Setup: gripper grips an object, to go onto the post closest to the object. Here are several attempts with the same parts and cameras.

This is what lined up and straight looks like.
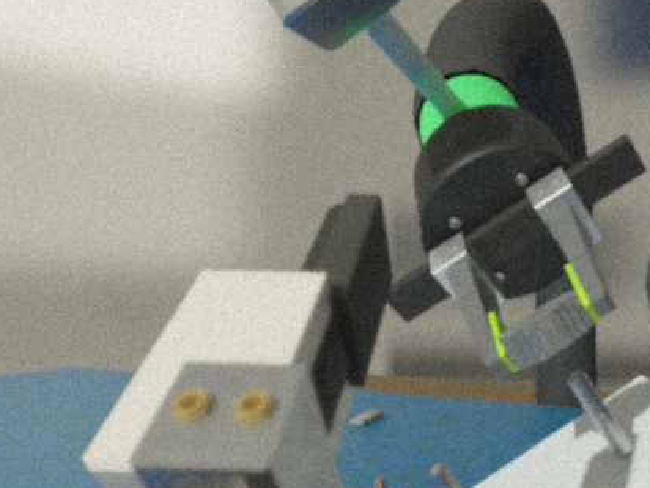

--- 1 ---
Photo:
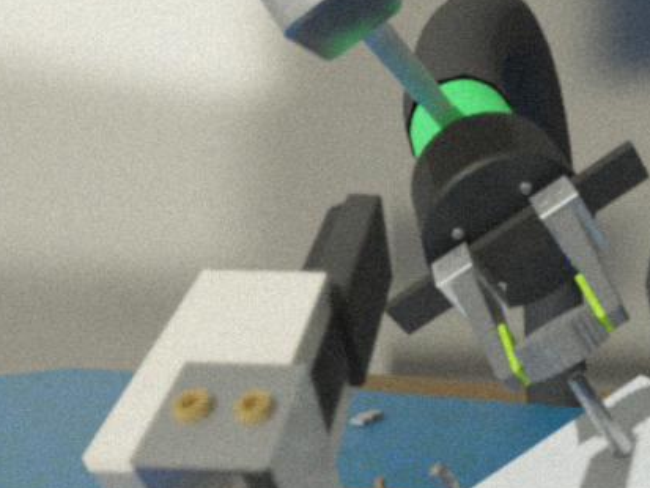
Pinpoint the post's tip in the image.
(574, 374)

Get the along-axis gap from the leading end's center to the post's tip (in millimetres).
6 mm

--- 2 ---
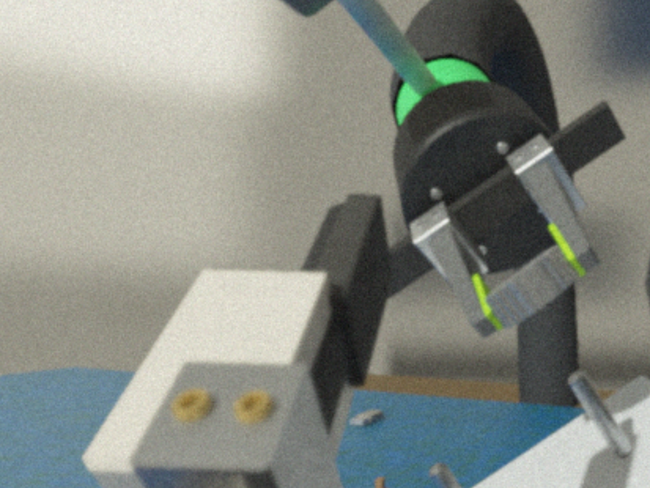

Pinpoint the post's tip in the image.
(574, 374)

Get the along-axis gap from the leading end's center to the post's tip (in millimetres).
27 mm

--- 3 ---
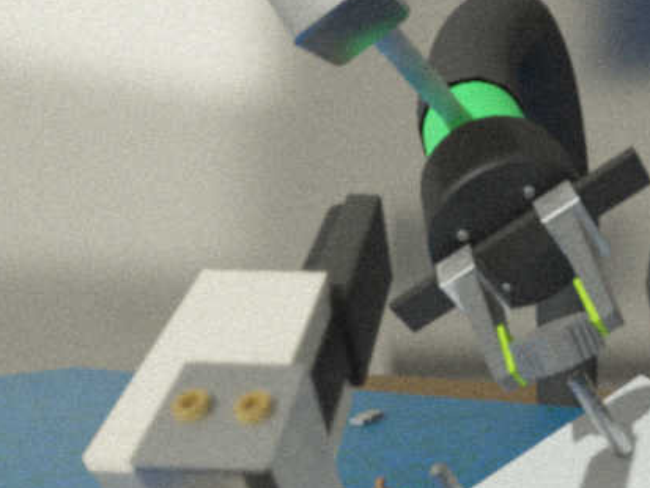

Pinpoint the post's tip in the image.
(574, 374)

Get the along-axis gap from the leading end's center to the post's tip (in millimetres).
5 mm
